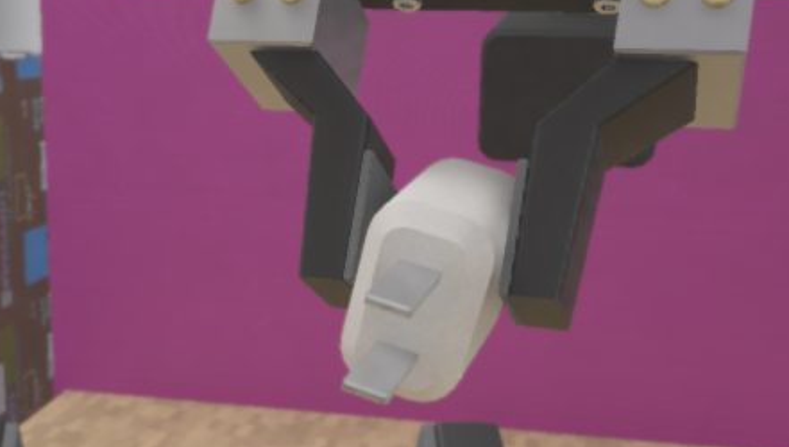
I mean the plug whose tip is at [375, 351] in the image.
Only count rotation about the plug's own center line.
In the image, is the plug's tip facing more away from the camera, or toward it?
Toward
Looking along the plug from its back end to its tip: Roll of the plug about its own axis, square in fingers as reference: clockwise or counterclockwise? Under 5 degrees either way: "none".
Counterclockwise
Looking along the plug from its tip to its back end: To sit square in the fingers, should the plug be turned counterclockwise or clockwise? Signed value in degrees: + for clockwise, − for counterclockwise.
-13
